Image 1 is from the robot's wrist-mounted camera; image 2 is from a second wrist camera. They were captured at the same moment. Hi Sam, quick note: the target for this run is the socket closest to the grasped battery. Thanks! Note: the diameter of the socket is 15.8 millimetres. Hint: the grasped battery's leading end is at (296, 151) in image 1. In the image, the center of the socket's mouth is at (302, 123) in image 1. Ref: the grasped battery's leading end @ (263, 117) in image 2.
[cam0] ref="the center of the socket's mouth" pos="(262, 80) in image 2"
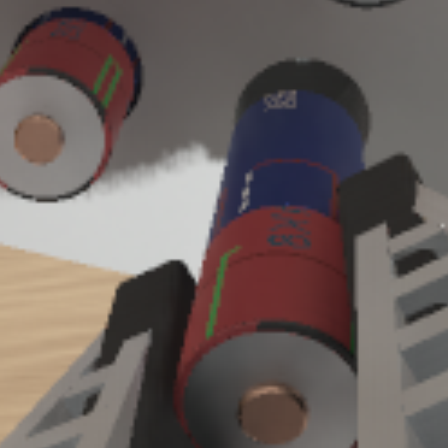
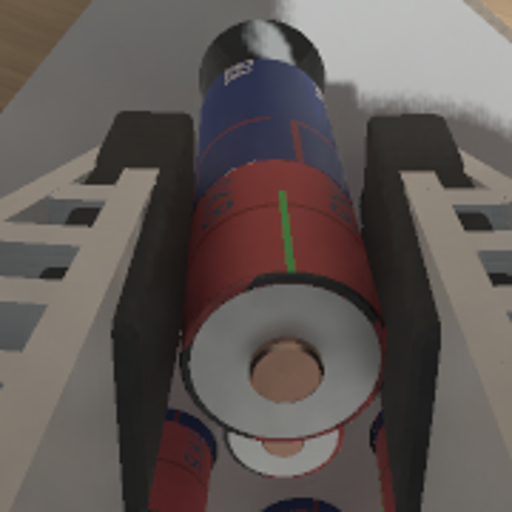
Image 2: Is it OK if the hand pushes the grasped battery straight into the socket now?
No. Swing the grasped battery's back end 3° left, pivoting on its tip. Move the grasped battery 1 mm toward the camera. Then slide it straight in.
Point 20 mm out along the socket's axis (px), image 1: (305, 187)
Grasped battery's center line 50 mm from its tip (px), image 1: (273, 408)
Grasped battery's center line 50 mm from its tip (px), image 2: (285, 365)
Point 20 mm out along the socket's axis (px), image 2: (257, 138)
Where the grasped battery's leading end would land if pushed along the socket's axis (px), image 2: (265, 87)
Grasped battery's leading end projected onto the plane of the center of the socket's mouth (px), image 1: (295, 118)
